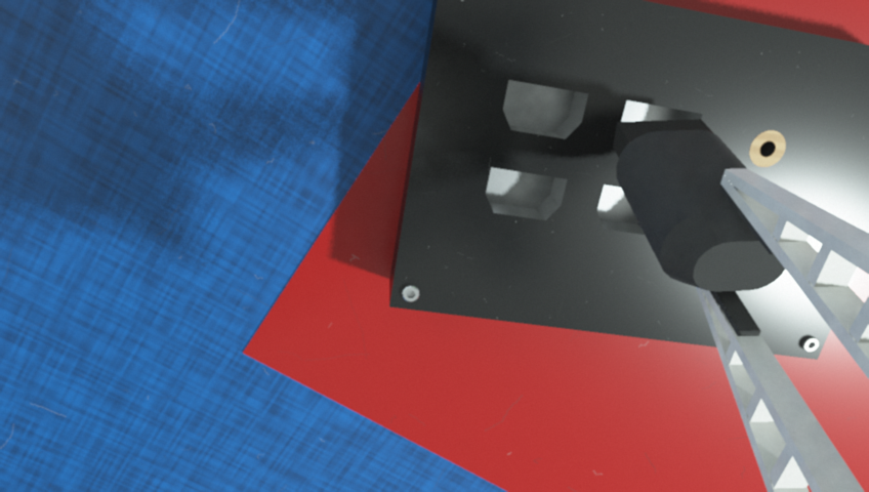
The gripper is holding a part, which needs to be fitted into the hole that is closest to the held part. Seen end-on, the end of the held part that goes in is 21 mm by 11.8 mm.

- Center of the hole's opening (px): (658, 130)
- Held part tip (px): (654, 141)
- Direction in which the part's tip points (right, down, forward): [0.00, -0.59, 0.80]
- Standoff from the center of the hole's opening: 7.4 mm
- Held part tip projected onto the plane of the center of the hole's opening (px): (642, 137)
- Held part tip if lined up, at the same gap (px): (670, 134)
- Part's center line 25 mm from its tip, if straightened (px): (703, 159)
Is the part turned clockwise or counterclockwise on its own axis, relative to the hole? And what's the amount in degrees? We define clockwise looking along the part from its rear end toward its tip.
12° counterclockwise
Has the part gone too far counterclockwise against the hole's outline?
Yes
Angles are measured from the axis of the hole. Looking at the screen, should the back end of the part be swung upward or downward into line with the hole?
upward
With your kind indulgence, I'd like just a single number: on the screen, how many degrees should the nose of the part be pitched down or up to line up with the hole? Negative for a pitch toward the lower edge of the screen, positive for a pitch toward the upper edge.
-17°
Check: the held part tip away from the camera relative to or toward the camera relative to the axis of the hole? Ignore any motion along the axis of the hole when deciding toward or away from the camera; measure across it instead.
Toward
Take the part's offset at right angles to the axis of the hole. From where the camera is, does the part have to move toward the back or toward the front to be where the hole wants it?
back
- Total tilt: 17°
